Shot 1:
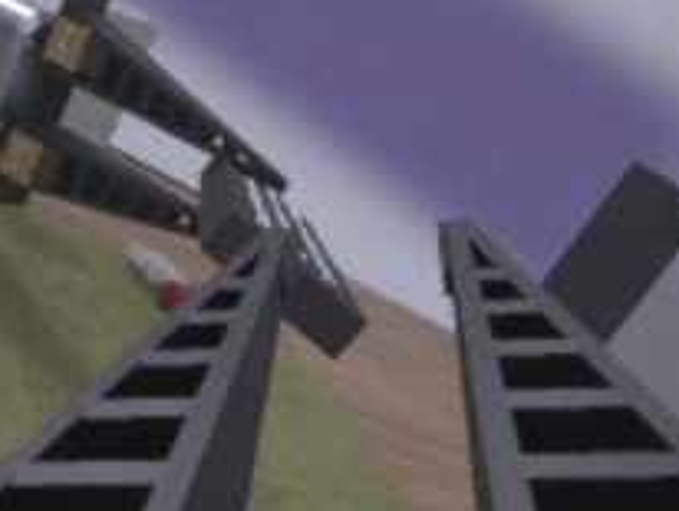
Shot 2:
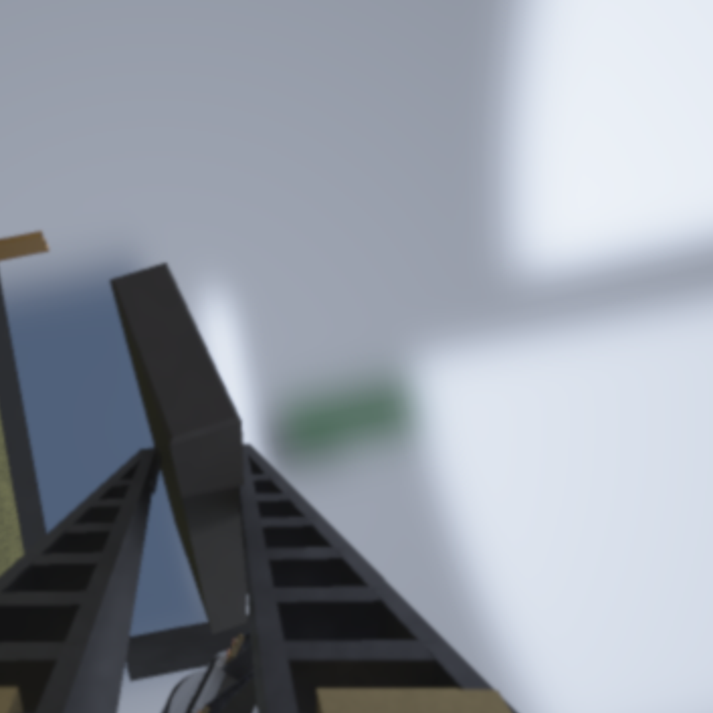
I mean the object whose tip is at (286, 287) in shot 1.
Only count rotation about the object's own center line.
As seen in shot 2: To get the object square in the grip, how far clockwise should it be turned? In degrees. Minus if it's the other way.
18
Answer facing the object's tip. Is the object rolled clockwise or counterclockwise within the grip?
clockwise
